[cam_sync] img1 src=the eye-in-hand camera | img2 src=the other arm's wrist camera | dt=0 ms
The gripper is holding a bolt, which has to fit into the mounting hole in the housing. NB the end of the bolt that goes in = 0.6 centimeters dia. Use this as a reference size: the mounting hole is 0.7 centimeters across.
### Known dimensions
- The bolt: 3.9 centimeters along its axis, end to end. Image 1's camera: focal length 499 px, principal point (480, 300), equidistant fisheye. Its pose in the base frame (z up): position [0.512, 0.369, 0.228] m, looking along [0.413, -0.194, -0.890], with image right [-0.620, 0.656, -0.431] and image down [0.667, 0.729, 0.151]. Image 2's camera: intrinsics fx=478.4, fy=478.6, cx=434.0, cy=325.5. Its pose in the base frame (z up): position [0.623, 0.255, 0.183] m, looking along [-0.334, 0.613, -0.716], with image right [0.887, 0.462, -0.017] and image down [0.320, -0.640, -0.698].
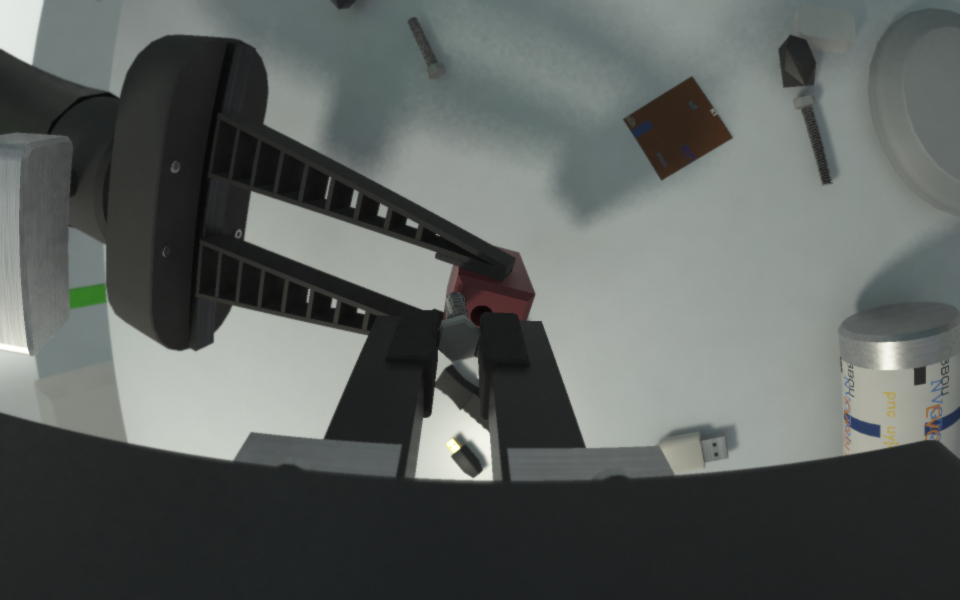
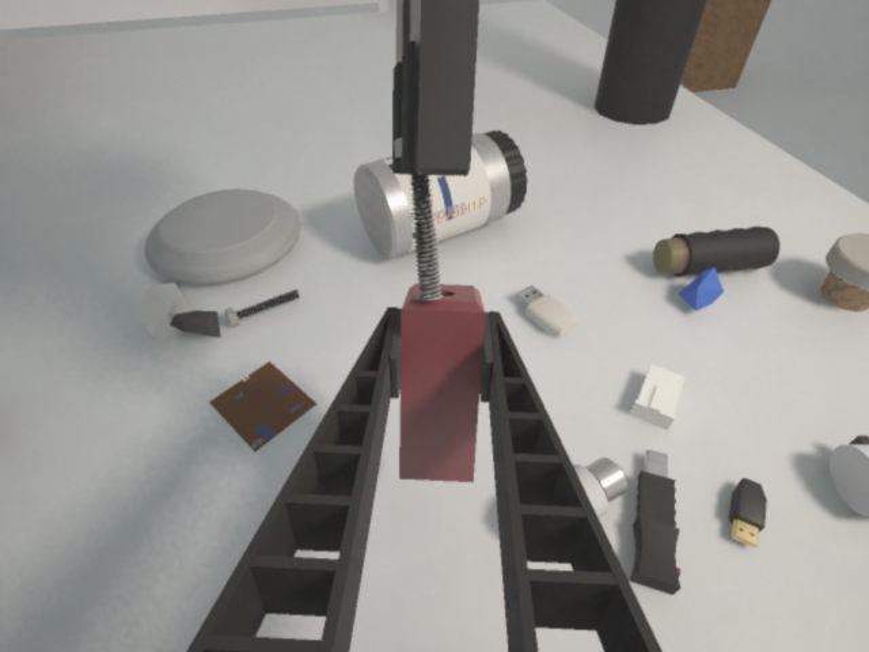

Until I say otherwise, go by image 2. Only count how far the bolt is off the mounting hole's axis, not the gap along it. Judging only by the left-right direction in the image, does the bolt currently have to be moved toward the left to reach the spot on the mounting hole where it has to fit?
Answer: No

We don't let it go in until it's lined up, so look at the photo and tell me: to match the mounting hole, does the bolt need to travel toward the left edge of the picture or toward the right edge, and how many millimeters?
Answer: Toward the right edge, 3.0 mm

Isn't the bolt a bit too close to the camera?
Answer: Yes

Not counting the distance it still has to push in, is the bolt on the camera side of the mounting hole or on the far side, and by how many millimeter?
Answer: On the camera side, 8.9 mm.

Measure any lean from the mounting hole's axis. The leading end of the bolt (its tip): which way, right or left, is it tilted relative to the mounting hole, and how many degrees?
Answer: Right, 7°

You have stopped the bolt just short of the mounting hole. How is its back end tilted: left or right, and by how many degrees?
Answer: Left, 7°
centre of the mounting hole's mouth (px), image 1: (481, 315)
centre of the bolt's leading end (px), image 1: (455, 301)
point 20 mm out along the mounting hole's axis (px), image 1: (483, 343)
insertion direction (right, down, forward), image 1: [-0.02, -0.34, 0.94]
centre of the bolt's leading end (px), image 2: (430, 298)
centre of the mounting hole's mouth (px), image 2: (442, 293)
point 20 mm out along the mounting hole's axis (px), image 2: (445, 219)
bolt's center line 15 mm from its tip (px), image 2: (425, 239)
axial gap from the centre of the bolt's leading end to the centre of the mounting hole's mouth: 0.7 mm
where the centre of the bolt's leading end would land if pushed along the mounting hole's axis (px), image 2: (430, 300)
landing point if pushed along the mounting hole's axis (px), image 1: (455, 300)

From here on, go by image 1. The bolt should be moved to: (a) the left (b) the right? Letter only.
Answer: b

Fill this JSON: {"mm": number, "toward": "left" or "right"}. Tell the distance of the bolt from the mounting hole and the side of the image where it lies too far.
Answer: {"mm": 7.9, "toward": "left"}

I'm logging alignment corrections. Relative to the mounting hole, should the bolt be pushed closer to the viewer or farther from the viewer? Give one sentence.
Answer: It should be pushed farther from the viewer.

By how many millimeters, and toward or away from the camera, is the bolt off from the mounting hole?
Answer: 5.1 mm toward the camera.
